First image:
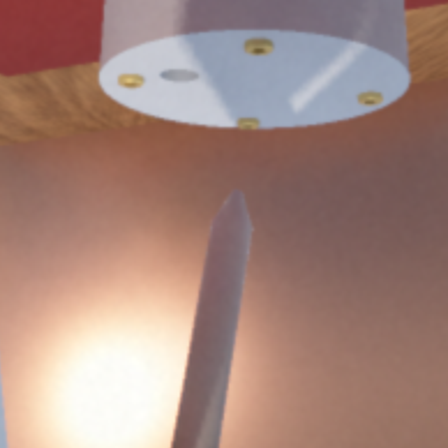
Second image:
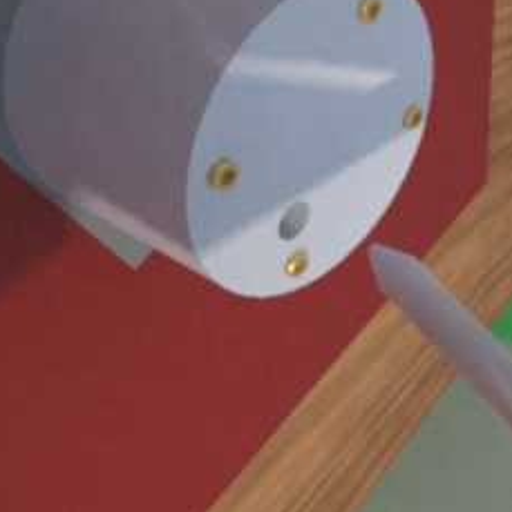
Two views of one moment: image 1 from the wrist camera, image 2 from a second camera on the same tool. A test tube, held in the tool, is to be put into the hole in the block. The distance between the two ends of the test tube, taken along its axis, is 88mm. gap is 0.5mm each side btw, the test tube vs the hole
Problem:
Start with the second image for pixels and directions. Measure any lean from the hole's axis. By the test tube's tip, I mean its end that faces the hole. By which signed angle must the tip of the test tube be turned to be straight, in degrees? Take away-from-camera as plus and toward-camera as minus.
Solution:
-7°

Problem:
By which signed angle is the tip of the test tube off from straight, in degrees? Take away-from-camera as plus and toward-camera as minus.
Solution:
+7°

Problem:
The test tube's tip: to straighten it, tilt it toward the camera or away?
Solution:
Toward, by 7°.

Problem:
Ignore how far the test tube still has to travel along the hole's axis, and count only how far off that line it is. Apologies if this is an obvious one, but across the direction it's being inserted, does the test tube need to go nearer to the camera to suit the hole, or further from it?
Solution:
further

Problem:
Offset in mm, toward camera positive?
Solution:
20.7 mm

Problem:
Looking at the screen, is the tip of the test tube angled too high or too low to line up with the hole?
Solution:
Too high

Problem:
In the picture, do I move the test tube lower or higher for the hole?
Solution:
Move it lower in the picture.

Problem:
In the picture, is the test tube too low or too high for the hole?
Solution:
It's too high in the picture.
